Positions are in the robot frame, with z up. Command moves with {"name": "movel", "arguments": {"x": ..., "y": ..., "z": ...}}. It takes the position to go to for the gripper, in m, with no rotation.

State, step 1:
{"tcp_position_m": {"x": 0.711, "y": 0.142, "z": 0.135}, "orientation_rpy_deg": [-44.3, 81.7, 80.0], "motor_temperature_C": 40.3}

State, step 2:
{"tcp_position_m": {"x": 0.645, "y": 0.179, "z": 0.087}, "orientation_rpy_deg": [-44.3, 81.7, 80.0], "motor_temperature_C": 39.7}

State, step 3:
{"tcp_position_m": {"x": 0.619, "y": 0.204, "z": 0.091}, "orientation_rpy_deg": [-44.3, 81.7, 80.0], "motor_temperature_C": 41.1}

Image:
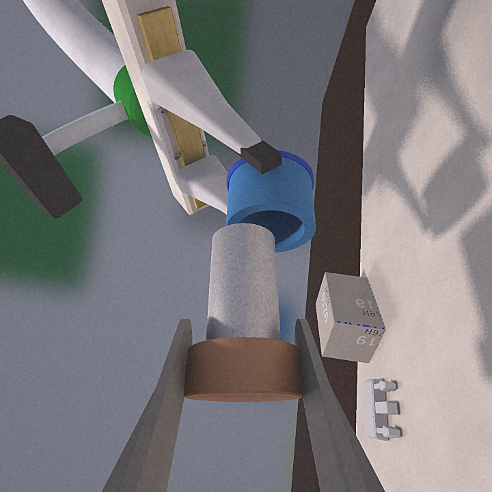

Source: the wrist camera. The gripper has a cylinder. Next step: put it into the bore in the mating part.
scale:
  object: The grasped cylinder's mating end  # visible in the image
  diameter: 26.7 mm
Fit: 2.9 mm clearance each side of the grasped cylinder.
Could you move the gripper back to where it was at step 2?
{"name": "movel", "arguments": {"x": 0.645, "y": 0.179, "z": 0.087}}
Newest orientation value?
[-44.3, 81.7, 80.0]
